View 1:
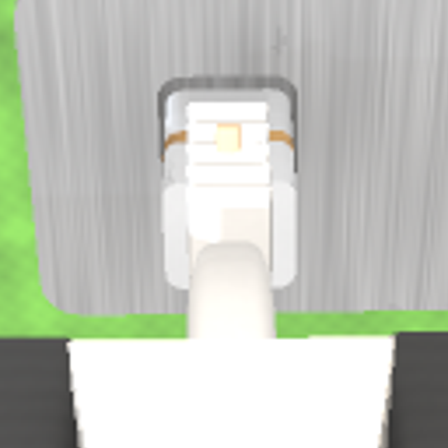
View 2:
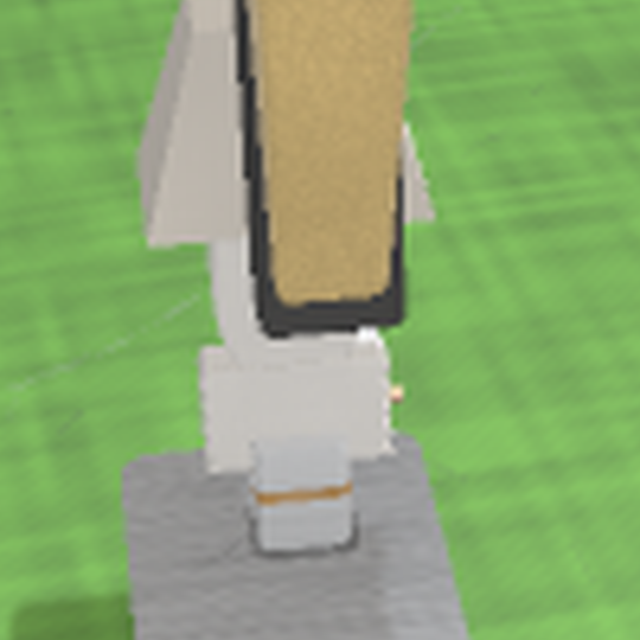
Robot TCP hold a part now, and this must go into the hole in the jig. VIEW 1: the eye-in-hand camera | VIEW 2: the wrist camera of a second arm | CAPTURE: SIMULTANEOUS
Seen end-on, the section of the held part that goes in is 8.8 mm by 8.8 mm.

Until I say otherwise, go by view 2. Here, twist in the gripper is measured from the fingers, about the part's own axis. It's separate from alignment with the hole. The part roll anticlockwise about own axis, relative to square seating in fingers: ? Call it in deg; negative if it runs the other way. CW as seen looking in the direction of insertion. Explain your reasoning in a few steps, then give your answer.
Across its tip, its midline runs from x=258, y=526 to x=346, y=517
Square in the fingers, that would run from x=258, y=526 to x=346, y=517
So it's rolled about 0°
=> 0
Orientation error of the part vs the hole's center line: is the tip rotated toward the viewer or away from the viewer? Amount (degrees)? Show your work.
Tip at x=302, y=522
10 mm back along its center line: x=296, y=433
If it were straight, that would be at x=296, y=433
The difference has a component of 0.0 px toward the viewer
At about 6.07 px/mm, that's 0.0 / 6.07 = 0.0 mm
Its tail end leans asin(0.0 / 10) = 0° that way
=> 0 degrees
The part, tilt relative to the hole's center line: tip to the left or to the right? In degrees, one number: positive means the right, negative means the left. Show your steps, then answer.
Tip at x=302, y=522
10 mm back along its center line: x=296, y=433
If it were straight, that would be at x=296, y=433
The difference has a component of 0.0 px to the right
At about 10.95 px/mm, that's 0.0 / 10.95 = 0.0 mm
Its tail end leans asin(0.0 / 10) = 0° that way
=> 0
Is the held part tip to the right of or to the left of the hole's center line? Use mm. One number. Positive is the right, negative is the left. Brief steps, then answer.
Tip at x=302, y=522, hole at x=302, y=526
Gap along the axis ≈ 0.4 mm
Pushed straight in, it lands at x=302, y=526
Its miss has a component of 0.0 px to the left
Scale that way ≈ 10.67 px/mm
Offset = 0.0 / 10.67 = 0.0 mm
=> 0.0
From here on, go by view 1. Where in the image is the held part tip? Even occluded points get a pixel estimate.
x=228, y=138
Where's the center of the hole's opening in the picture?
x=228, y=135
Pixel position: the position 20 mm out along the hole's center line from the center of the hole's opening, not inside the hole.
x=231, y=315
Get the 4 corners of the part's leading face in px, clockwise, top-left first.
x=168, y=90, x=286, y=88, x=285, y=185, x=172, y=187
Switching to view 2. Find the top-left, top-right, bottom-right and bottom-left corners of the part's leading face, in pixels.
x=253, y=501, x=341, y=492, x=351, y=543, x=262, y=553
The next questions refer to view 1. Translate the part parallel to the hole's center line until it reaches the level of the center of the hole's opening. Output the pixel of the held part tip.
x=228, y=135
